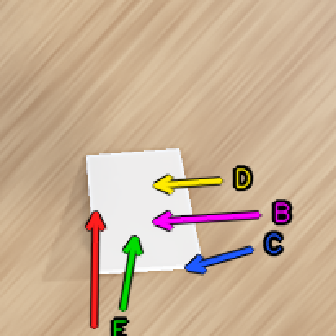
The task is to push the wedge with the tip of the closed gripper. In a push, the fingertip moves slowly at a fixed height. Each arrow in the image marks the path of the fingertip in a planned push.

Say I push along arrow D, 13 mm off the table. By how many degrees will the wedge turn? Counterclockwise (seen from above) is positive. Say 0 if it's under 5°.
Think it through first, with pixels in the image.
The push goes from (219, 180) to (156, 185).
In the image, it goes mostly left.
The center of mass is at (140, 221).
The push's line passes above the center of mass.
Pushing left, above the center of mass, turns it counterclockwise.
Answer: 21
